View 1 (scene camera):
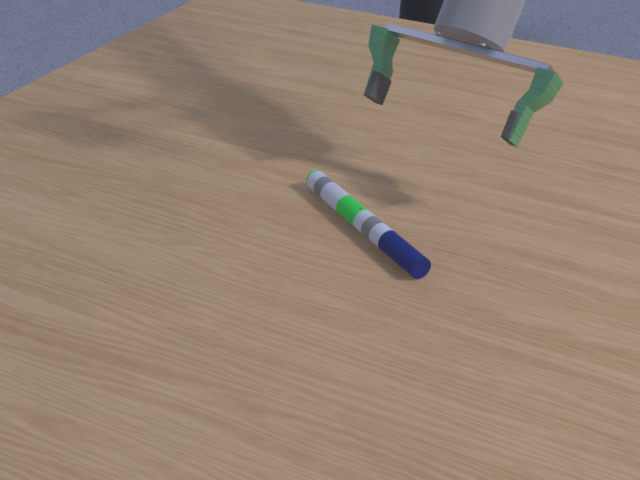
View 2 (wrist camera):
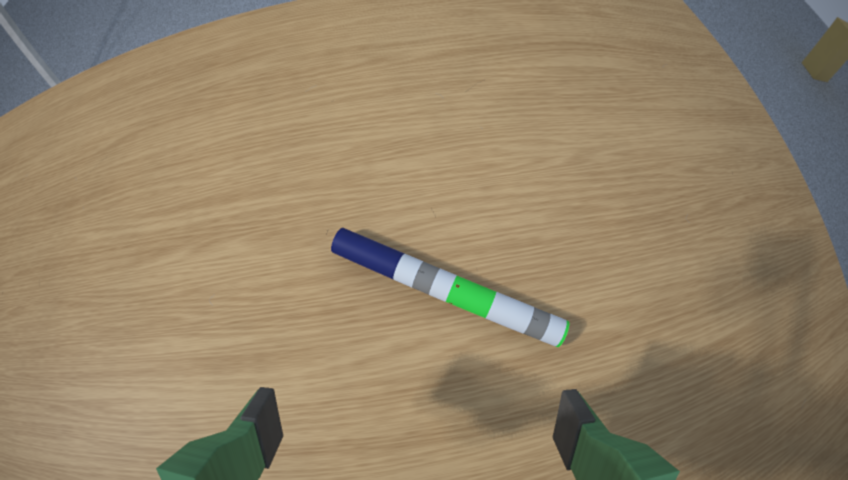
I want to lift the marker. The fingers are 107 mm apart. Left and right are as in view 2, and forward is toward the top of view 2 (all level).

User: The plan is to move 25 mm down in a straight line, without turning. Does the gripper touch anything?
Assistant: No.
